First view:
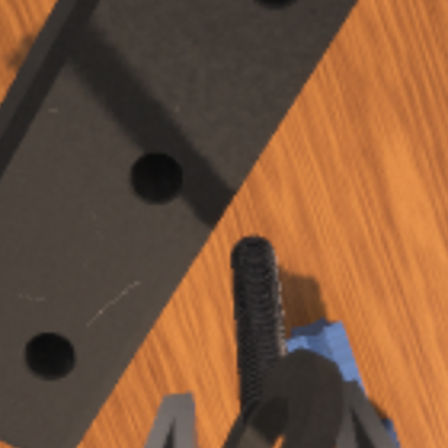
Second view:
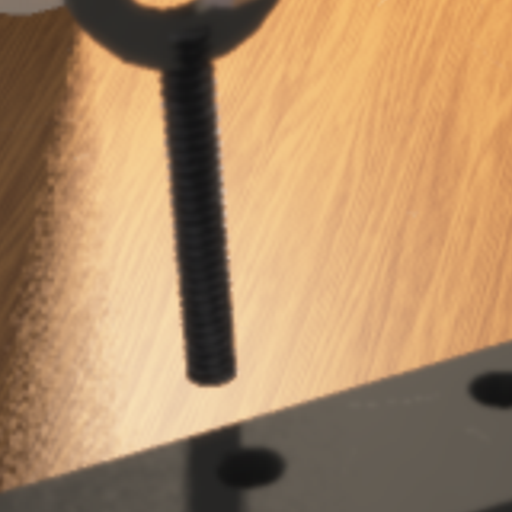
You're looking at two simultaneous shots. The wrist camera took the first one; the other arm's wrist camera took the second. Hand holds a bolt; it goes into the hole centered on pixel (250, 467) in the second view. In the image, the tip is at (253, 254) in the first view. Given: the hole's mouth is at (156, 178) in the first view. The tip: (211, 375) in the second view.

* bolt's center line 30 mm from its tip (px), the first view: (265, 397)
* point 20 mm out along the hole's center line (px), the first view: (152, 259)
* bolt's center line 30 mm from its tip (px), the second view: (186, 68)
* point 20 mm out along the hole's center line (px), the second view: (236, 262)
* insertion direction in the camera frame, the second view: [0.10, 0.83, 0.55]
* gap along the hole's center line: 1.4 mm
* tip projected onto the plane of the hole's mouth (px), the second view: (213, 387)
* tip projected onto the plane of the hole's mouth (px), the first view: (252, 248)

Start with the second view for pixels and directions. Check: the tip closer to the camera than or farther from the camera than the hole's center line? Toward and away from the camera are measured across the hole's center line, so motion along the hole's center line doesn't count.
farther

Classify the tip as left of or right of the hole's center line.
left

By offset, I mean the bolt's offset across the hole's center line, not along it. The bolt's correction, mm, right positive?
2.8 mm

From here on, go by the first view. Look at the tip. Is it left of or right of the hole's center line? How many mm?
right, 10.2 mm

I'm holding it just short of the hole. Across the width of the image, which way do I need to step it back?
To the left.
